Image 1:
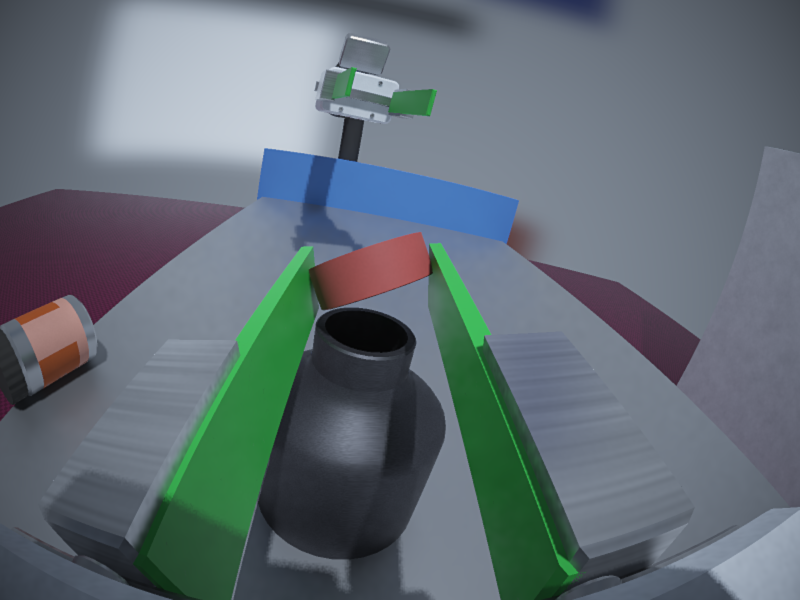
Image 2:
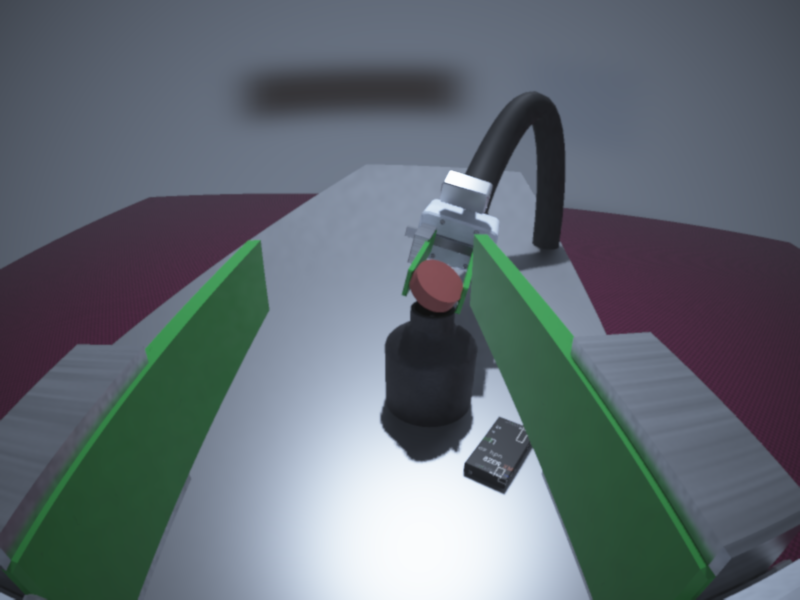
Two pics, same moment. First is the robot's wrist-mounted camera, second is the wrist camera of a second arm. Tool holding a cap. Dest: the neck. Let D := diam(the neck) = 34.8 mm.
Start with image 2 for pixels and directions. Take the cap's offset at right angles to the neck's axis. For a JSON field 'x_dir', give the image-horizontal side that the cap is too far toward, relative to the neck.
left
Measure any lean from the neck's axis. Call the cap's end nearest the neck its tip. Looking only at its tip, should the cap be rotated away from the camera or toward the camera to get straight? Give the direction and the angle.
Toward the camera, 24°
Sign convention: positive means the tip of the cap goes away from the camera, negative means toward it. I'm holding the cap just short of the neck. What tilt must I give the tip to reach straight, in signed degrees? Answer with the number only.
-24
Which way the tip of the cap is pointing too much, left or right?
It points too much to the left.
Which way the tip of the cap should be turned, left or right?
It should be turned to the right.
